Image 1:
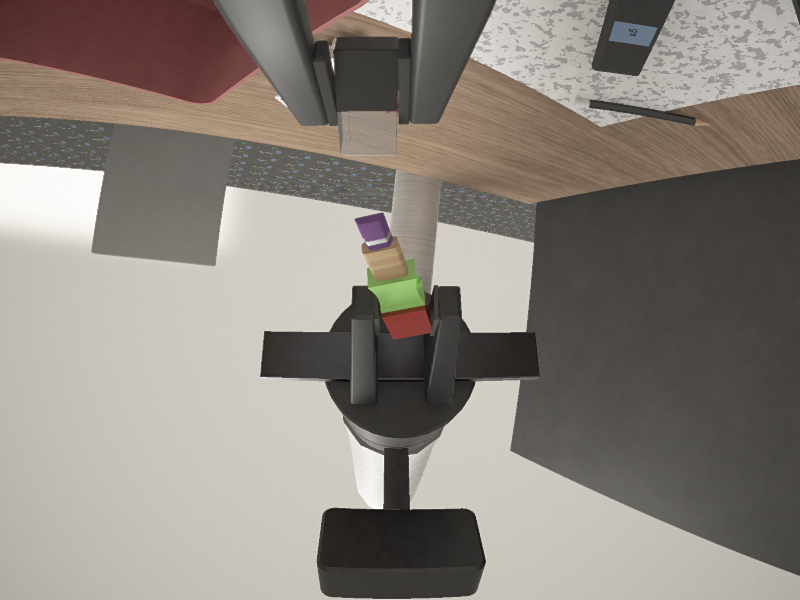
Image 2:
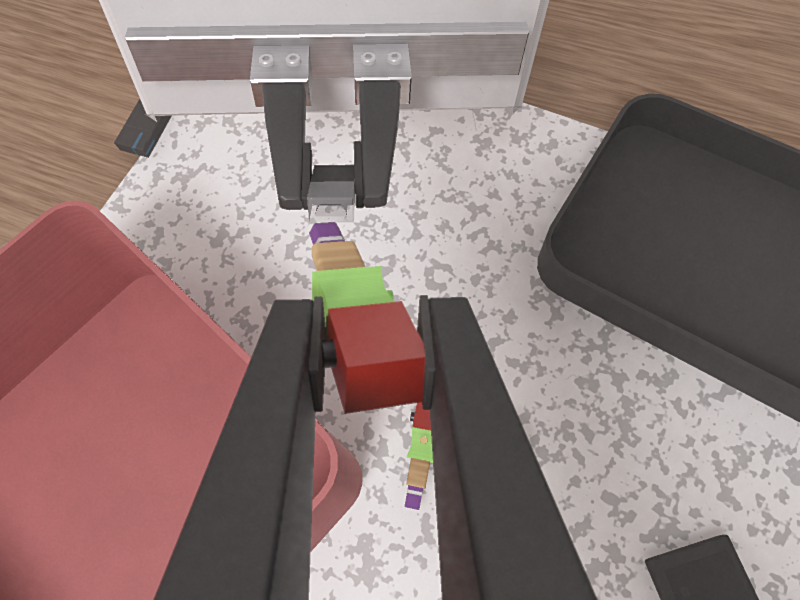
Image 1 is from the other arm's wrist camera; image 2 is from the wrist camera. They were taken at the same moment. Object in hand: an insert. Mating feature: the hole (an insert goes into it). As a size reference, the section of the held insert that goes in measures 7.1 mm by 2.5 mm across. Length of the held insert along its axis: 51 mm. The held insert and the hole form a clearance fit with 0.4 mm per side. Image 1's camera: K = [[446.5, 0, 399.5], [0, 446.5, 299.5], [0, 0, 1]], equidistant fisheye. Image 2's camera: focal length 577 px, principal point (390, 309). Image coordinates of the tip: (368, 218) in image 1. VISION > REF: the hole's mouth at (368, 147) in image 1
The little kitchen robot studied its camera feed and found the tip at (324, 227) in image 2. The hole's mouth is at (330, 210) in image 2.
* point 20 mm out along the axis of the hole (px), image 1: (370, 215)
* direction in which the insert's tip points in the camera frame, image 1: [-0.22, -0.51, -0.83]
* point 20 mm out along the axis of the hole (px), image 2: (326, 247)
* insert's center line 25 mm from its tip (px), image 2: (349, 290)
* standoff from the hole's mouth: 17.4 mm
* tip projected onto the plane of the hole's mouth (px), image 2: (328, 196)
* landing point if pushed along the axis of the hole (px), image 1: (366, 158)

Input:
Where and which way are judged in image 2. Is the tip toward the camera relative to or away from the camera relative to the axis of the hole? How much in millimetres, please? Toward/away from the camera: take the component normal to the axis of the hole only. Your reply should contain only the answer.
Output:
3.7 mm toward

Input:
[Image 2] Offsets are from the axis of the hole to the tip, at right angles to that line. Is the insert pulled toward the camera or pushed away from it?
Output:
pulled

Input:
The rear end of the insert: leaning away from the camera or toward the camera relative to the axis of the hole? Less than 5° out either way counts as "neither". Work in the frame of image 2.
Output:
neither

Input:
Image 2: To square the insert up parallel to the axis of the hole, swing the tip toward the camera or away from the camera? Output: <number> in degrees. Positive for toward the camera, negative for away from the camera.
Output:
-1

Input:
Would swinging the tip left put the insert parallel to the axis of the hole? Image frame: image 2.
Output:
no

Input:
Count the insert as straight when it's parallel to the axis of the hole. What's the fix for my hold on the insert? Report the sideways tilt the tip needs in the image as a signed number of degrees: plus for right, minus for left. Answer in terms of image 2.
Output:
14°

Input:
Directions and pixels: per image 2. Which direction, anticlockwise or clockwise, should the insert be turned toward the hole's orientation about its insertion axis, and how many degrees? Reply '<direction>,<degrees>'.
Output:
anticlockwise,4

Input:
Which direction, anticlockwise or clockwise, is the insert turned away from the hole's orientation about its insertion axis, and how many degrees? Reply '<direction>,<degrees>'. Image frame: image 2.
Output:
clockwise,4

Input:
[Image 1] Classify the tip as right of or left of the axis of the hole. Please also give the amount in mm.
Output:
0.5 mm left

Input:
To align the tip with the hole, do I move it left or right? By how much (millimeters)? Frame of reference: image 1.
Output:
0.5 mm right

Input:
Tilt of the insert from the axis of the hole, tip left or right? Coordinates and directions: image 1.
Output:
left
